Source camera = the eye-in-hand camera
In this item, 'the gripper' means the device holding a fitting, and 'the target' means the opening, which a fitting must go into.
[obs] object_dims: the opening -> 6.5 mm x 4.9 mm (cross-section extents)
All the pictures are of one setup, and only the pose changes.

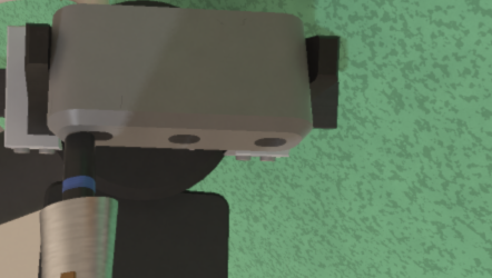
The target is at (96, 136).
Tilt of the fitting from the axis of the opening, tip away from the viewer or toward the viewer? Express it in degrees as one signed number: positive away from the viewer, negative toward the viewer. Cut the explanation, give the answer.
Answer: 14
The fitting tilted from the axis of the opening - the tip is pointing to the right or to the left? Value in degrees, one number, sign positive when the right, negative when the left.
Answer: -1
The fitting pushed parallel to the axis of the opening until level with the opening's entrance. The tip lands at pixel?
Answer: (80, 135)
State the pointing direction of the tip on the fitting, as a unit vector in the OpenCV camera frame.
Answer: [-0.01, -0.86, 0.51]

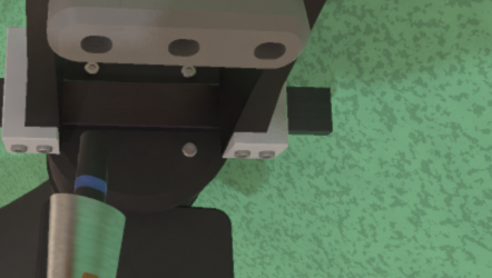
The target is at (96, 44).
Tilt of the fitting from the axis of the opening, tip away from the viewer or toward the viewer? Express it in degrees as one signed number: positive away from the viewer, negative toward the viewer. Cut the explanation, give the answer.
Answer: 0
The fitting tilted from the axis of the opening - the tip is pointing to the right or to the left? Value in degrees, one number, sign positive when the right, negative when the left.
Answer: 5
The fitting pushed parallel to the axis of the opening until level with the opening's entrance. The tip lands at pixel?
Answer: (96, 74)
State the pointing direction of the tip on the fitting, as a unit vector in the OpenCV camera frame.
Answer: [0.07, -0.86, 0.51]
